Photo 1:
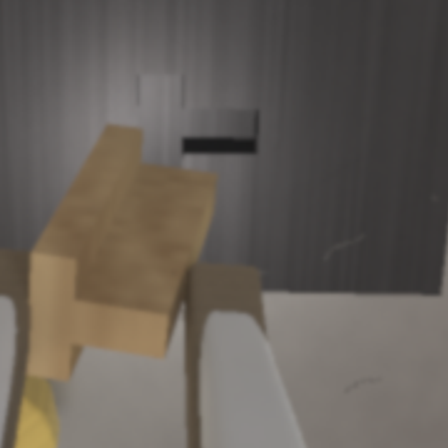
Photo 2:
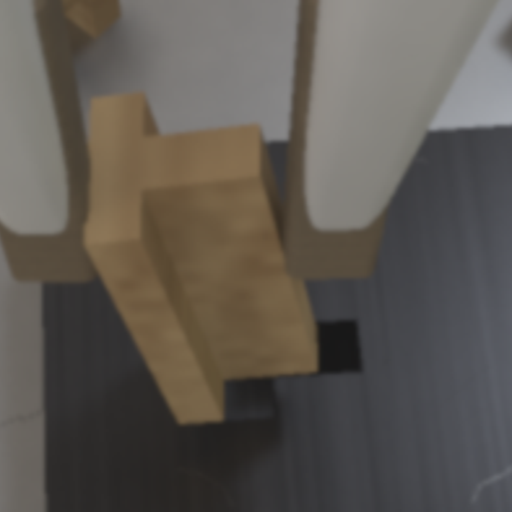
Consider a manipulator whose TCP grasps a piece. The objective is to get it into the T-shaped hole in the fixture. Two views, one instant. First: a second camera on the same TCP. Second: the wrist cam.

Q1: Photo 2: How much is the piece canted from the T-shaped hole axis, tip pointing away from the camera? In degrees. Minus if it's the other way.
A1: -1

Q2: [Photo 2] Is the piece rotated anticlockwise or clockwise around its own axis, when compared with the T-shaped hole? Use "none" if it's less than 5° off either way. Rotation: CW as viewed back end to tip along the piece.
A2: none

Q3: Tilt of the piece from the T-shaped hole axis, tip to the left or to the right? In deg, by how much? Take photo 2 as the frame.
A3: 10° right

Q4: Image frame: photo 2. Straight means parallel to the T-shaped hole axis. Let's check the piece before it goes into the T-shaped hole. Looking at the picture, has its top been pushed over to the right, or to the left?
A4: Left

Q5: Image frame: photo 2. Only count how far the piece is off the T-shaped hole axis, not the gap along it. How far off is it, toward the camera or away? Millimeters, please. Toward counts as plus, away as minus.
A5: +4.5 mm

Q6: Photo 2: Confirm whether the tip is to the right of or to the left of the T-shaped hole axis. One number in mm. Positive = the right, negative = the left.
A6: -4.4
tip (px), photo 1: [159, 183]
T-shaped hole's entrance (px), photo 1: [197, 131]
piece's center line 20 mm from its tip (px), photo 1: [128, 253]
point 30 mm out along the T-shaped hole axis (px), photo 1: [203, 242]
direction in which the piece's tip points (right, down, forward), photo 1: [0.21, -0.37, 0.90]
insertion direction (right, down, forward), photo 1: [0.04, -0.42, 0.91]
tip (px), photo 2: [247, 355]
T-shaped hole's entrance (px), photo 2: [288, 349]
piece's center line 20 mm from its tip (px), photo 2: [211, 260]
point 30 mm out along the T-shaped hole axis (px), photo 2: [300, 211]
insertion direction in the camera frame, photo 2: [0.06, 0.39, 0.92]
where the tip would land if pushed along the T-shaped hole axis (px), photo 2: [246, 384]
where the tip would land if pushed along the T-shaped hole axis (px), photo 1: [159, 157]
